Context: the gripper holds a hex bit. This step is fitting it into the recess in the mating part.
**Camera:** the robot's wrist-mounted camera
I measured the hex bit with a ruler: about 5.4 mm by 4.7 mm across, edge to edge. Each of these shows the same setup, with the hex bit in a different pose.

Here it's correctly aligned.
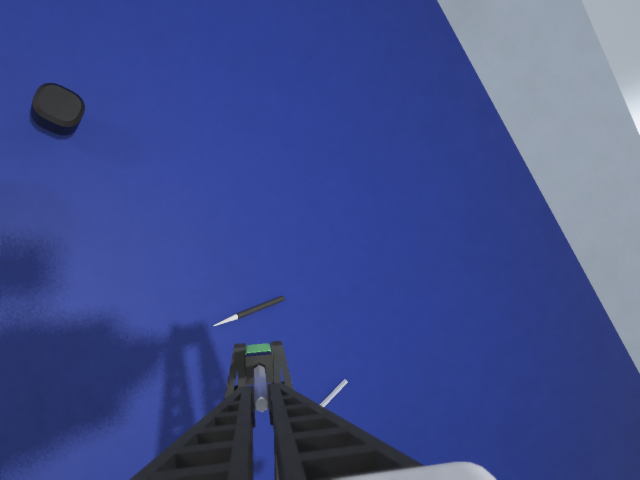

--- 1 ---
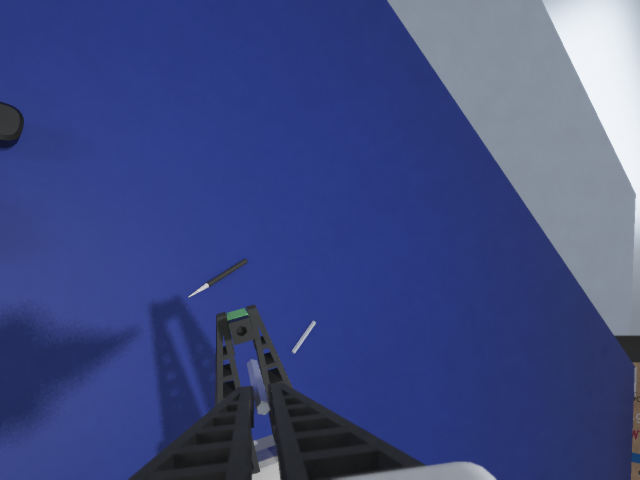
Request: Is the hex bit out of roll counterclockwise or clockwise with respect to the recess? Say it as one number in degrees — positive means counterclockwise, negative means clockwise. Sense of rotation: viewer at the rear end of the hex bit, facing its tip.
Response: 4
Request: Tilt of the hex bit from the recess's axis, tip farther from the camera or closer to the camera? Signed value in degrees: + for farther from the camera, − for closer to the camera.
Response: 1
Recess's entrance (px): (241, 331)
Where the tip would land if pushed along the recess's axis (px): (242, 334)

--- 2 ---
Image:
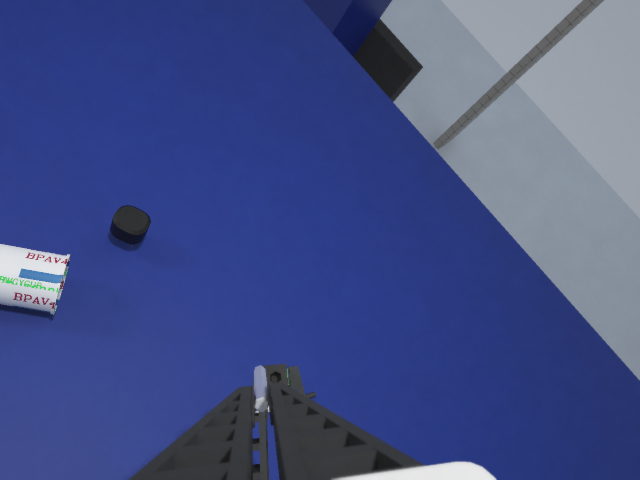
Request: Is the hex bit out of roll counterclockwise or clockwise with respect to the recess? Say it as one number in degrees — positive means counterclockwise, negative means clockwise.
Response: -16
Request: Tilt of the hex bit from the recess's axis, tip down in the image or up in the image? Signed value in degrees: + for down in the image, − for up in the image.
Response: -22
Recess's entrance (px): (275, 377)
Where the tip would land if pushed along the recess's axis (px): (264, 379)

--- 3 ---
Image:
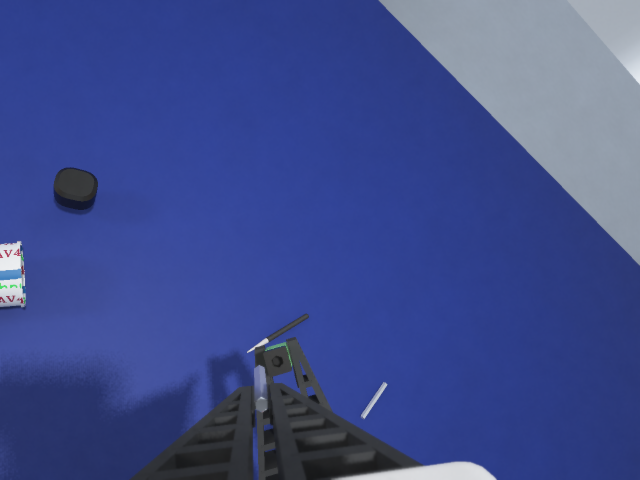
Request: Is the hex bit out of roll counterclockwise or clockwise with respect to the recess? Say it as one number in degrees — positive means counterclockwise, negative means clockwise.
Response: -12
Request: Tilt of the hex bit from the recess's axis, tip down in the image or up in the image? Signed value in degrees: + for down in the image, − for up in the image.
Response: -6
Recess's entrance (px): (277, 361)
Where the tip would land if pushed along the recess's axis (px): (263, 363)

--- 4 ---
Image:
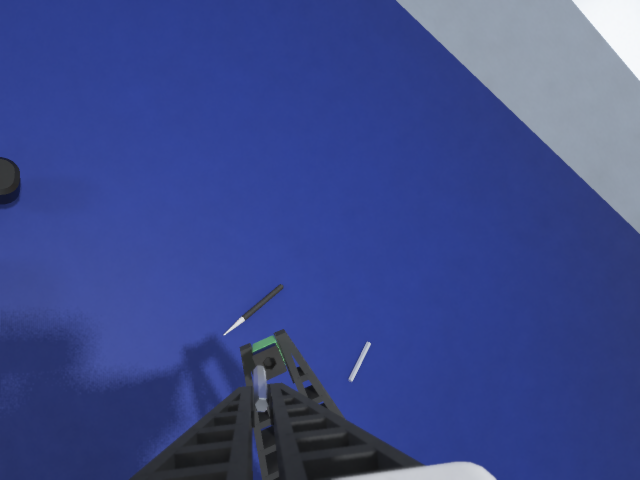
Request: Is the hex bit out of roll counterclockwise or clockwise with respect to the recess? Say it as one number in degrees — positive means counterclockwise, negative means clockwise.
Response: -2
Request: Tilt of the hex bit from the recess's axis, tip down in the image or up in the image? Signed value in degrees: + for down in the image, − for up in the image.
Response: 0
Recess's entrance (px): (269, 363)
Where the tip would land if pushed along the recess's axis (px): (259, 370)

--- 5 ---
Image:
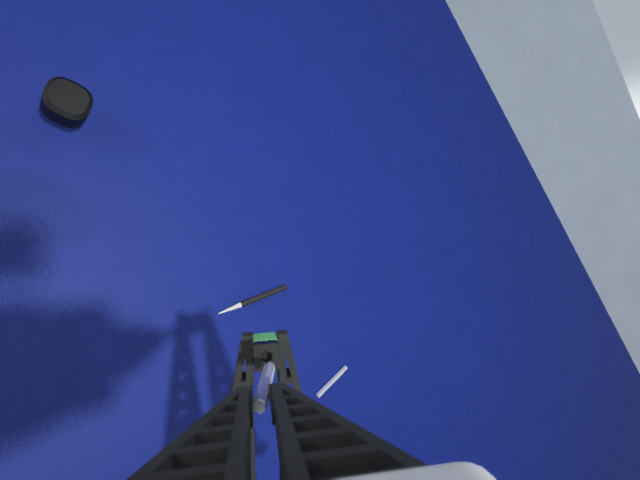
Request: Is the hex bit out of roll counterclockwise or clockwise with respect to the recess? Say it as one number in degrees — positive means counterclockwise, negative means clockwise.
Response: 1
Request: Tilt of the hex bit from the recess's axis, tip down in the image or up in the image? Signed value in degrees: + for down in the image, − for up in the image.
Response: -1
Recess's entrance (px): (266, 357)
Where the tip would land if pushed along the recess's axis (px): (268, 359)

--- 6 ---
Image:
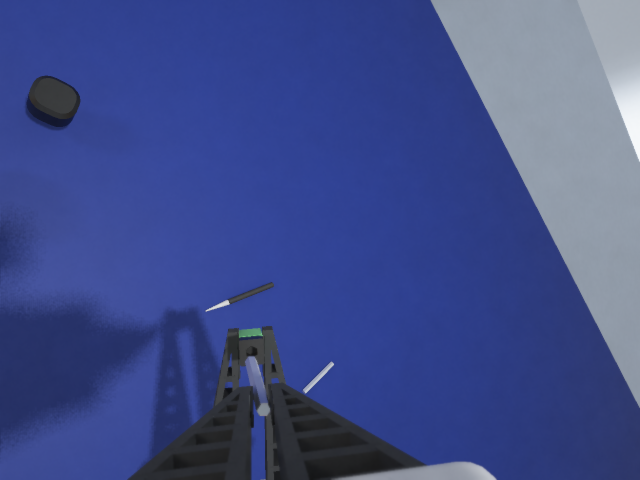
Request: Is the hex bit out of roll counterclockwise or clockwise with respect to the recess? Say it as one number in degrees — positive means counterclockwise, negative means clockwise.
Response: 23
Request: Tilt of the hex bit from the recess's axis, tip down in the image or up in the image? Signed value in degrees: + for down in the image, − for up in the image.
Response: -6
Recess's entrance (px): (251, 352)
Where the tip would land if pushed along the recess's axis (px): (250, 350)

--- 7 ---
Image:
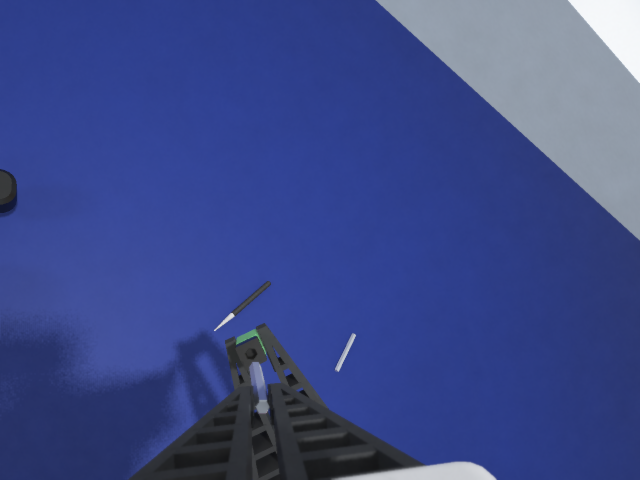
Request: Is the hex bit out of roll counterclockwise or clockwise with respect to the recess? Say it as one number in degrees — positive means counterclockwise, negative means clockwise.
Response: 2
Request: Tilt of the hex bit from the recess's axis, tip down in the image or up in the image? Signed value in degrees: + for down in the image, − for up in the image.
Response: -2
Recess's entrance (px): (251, 354)
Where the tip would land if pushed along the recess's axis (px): (254, 354)
